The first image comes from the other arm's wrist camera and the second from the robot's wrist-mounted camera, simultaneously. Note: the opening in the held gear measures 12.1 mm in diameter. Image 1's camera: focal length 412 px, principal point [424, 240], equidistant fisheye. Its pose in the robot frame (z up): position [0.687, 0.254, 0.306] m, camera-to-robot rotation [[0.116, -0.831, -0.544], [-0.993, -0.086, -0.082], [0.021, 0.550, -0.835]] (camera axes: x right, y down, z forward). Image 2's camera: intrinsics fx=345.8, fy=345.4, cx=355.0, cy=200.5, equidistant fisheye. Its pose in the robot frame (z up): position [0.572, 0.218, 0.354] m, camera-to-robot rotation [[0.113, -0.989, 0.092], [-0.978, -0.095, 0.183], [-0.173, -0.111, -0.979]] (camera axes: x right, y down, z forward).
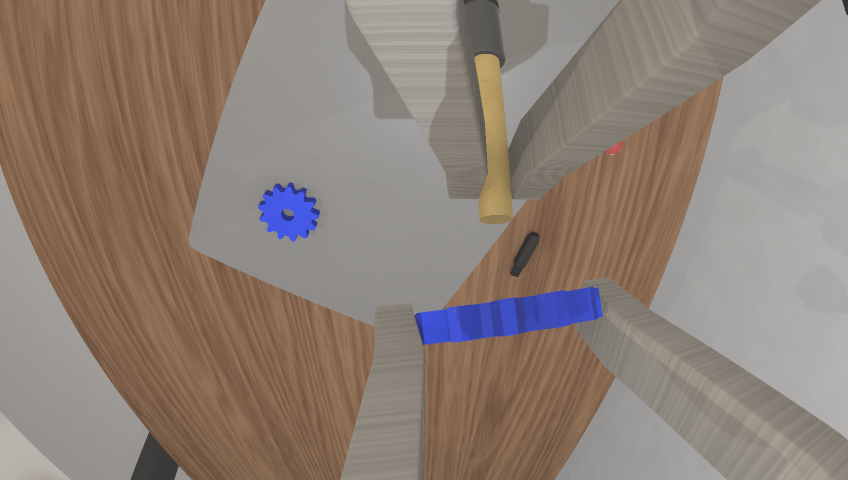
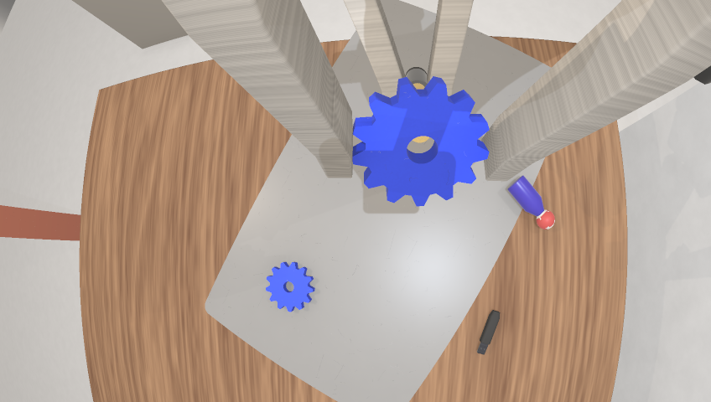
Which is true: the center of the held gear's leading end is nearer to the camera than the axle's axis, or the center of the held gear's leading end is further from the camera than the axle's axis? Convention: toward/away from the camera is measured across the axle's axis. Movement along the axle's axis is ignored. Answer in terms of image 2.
nearer

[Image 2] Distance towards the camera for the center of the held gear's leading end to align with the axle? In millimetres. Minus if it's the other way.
-10.0

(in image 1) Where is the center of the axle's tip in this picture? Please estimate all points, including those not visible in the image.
[496, 219]

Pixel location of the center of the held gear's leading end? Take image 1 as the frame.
[504, 303]

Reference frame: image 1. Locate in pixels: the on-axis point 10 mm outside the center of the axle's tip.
[497, 249]

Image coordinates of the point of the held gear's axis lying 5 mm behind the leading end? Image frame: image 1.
[506, 320]

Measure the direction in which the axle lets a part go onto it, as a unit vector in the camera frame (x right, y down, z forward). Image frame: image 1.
[0.00, -0.97, 0.23]

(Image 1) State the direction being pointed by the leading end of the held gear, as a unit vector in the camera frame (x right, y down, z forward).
[-0.12, -0.97, 0.21]

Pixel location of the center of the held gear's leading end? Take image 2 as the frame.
[419, 140]

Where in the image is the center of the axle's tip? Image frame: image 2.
[419, 132]

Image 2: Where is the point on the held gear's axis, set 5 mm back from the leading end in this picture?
[421, 146]

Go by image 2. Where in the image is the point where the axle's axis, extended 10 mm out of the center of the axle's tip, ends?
[420, 142]

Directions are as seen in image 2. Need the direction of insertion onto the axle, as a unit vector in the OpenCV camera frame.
[0.14, -0.60, 0.79]

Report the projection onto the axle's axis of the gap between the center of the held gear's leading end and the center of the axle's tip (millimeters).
27.7

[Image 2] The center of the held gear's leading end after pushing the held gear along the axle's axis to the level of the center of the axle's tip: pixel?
[418, 113]

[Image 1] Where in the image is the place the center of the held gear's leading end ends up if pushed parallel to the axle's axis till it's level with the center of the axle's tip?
[500, 210]
